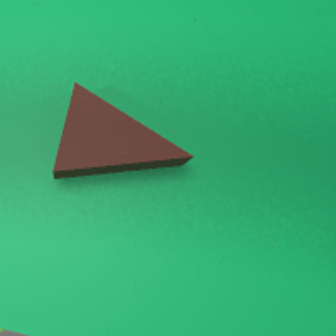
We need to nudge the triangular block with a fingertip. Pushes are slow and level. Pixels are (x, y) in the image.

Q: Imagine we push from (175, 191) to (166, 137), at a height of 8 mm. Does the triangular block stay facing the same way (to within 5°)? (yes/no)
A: no
